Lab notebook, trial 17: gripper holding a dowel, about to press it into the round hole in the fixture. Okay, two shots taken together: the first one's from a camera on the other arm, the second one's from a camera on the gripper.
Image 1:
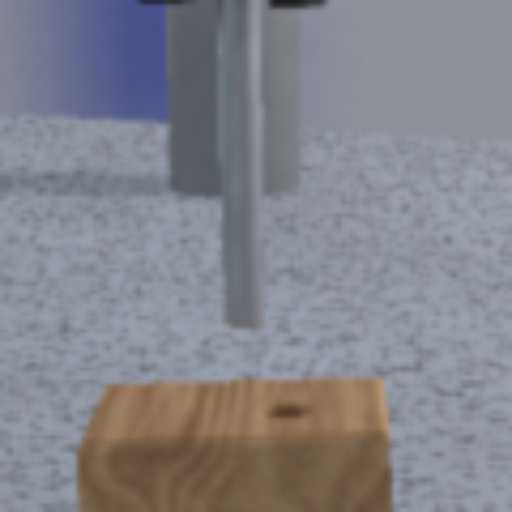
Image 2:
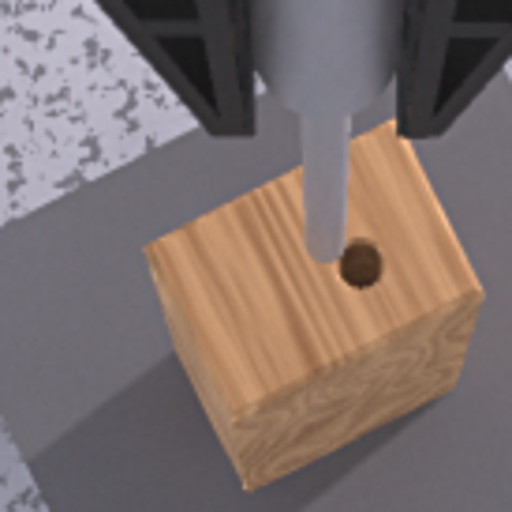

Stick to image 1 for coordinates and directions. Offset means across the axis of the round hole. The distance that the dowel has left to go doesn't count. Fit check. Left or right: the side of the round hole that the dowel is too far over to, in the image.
Left

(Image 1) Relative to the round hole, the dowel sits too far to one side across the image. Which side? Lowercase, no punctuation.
left

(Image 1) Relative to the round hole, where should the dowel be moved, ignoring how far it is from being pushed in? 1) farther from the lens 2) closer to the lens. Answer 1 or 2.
2

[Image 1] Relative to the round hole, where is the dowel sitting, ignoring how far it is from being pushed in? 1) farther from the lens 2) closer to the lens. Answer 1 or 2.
1

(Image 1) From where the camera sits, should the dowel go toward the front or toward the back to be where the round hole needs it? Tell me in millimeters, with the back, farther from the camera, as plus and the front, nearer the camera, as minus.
-0.8 mm
